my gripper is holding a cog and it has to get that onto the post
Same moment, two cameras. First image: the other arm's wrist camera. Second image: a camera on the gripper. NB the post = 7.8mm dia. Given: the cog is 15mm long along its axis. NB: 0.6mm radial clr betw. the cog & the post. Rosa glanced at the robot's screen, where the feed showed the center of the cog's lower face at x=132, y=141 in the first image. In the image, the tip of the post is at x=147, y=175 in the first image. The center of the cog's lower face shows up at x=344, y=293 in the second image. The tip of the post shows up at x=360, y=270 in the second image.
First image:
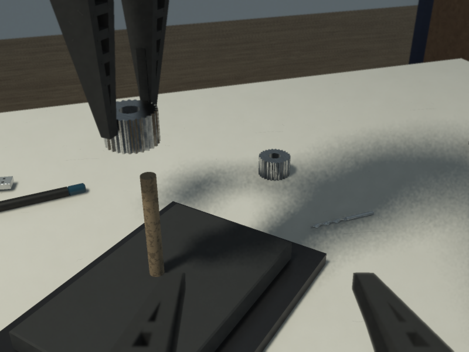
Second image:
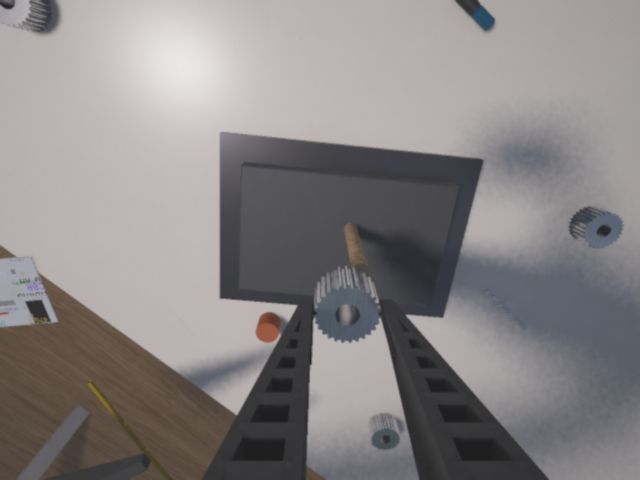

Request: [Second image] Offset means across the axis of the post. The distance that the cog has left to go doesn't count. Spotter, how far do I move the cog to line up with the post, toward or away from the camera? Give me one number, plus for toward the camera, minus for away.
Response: -1.9 mm
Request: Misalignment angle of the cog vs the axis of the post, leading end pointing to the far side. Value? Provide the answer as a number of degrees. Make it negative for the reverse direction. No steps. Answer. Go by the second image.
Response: 0.0
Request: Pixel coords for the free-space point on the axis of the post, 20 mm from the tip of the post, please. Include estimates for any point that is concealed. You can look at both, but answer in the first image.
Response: x=144, y=137
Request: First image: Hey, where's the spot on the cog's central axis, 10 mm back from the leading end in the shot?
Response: x=130, y=121
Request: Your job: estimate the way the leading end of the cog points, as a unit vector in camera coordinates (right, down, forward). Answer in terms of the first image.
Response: [0.00, 0.87, 0.49]
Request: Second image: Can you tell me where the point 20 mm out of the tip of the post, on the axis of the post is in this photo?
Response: x=365, y=292
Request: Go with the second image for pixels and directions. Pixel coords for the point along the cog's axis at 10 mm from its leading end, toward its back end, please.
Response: x=346, y=307
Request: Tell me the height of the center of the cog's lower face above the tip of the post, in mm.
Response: 21.5 mm
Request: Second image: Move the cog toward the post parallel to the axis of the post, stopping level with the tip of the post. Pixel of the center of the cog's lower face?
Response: x=342, y=270
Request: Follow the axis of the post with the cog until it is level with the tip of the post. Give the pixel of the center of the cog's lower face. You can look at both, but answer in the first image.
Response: x=137, y=183
